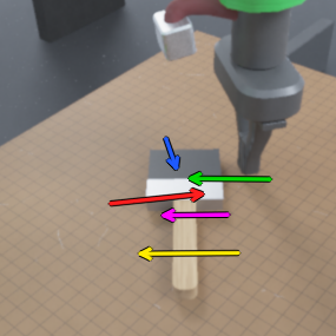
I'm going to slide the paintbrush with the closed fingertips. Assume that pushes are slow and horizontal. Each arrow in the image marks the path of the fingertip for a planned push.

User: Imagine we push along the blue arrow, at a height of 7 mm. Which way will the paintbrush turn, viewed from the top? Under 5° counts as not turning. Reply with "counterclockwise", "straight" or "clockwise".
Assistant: straight
